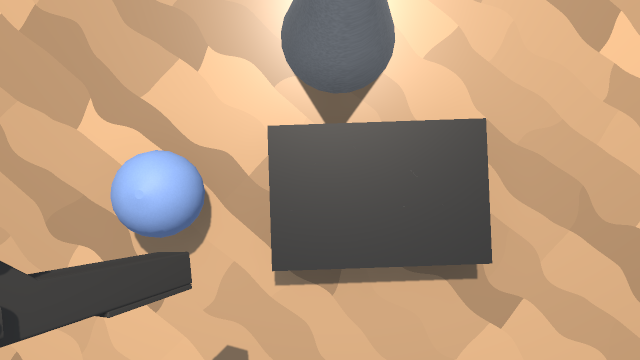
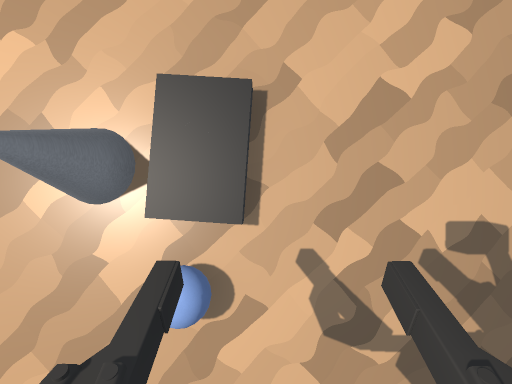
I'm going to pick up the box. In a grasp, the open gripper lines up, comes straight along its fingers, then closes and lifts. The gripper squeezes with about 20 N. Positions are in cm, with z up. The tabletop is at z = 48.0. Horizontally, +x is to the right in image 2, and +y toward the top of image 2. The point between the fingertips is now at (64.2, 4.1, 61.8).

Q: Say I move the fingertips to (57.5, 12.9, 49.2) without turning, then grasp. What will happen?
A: It's held firmly, and lifts cleanly.
